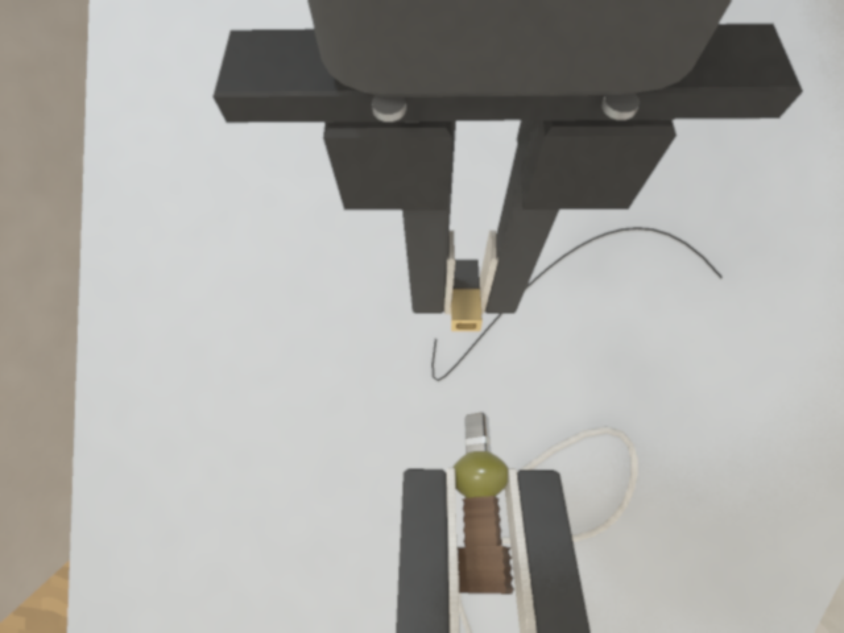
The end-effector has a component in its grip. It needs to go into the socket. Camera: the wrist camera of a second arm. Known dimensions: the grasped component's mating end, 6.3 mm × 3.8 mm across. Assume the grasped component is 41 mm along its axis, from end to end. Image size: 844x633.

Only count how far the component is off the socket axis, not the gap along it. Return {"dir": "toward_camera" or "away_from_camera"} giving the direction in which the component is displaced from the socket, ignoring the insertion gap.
{"dir": "toward_camera"}

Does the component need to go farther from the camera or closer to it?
Farther from the camera, by 1.9 mm.

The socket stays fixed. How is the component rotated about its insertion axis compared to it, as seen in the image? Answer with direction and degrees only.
counterclockwise 28 degrees

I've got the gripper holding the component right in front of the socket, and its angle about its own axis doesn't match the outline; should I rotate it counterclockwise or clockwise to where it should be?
Rotate it 28° clockwise.

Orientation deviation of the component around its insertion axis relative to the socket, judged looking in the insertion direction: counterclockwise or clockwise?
counterclockwise

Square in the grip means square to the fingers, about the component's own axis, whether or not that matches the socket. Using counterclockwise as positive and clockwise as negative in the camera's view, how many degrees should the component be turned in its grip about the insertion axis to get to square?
-28°

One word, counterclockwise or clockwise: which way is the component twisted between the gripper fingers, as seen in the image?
counterclockwise

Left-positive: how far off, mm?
-1.7 mm

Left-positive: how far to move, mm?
1.7 mm
